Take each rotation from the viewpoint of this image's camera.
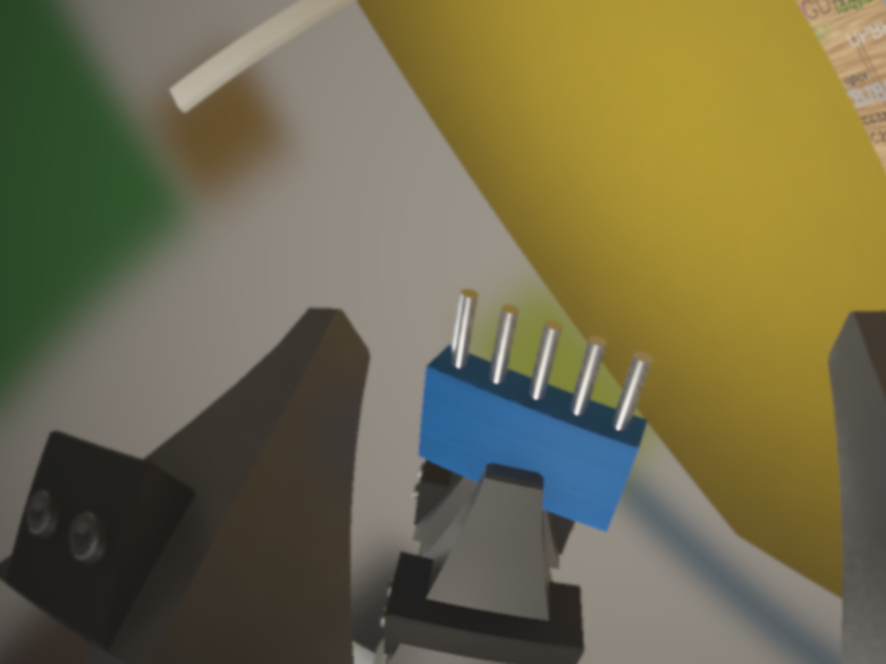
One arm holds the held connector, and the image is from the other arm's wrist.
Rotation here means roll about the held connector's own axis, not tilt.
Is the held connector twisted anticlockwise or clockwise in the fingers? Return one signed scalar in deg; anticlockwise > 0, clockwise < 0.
-17.3
